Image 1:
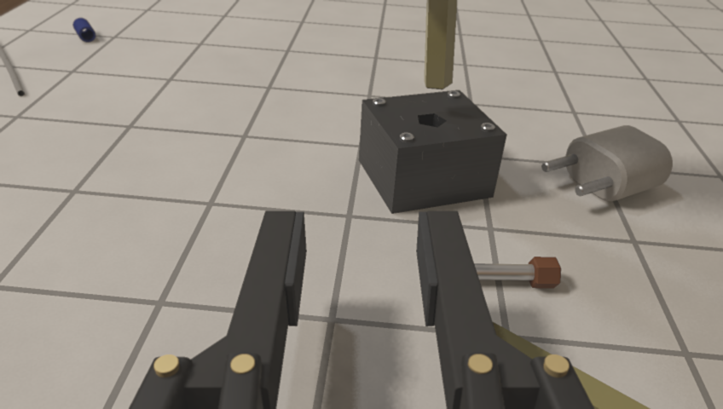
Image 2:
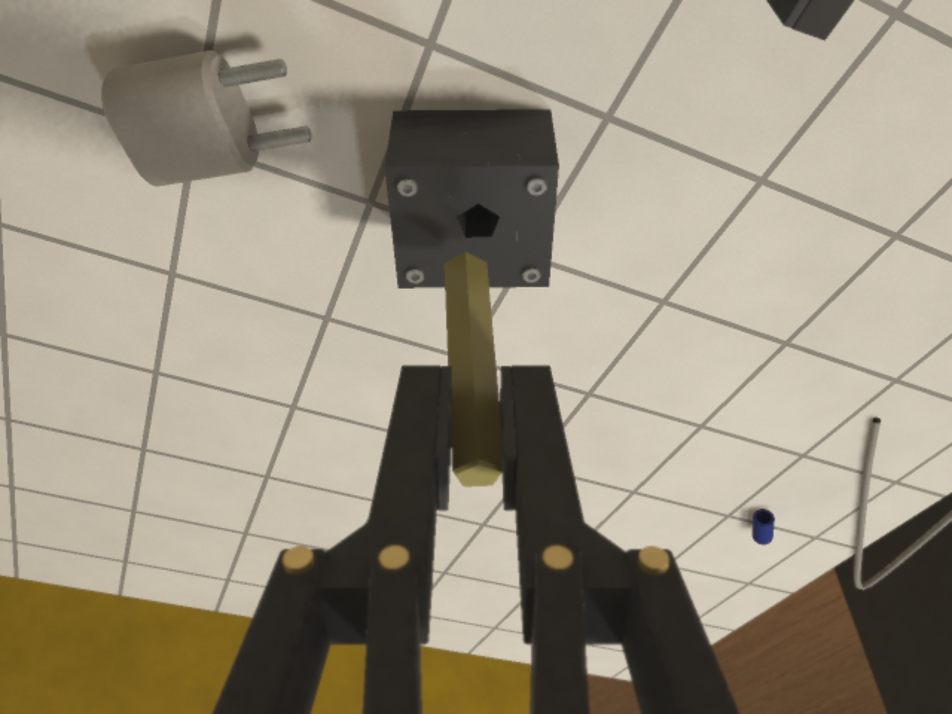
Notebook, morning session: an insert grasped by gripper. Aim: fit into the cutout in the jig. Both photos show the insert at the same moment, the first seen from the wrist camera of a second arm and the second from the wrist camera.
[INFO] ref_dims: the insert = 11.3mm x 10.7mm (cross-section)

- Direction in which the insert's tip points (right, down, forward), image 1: [0.03, 0.85, 0.53]
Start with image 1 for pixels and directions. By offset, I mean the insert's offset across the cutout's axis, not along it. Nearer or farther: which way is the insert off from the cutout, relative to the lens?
Farther
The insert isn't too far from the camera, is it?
Yes, it is.
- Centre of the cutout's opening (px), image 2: [478, 222]
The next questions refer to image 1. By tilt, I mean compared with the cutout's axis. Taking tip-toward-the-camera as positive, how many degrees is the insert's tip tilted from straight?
2.9 degrees
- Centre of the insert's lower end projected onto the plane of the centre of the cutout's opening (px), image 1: [433, 112]
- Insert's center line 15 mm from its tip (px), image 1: [438, 47]
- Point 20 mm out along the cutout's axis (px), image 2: [478, 269]
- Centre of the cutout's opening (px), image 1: [431, 120]
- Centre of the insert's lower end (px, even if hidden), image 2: [465, 266]
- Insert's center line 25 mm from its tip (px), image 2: [470, 337]
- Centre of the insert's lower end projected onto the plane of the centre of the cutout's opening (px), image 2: [465, 239]
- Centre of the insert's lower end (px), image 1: [437, 85]
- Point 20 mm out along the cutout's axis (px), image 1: [437, 71]
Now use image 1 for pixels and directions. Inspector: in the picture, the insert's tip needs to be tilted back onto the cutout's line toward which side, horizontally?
Left
